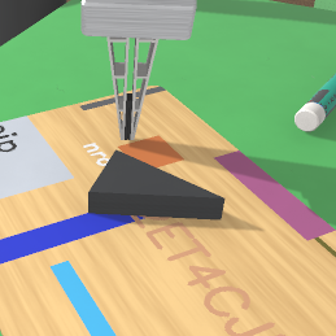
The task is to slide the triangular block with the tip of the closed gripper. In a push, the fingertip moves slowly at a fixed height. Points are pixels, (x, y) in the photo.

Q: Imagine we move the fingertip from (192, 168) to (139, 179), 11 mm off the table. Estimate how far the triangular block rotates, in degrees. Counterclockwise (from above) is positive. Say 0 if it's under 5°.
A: 15
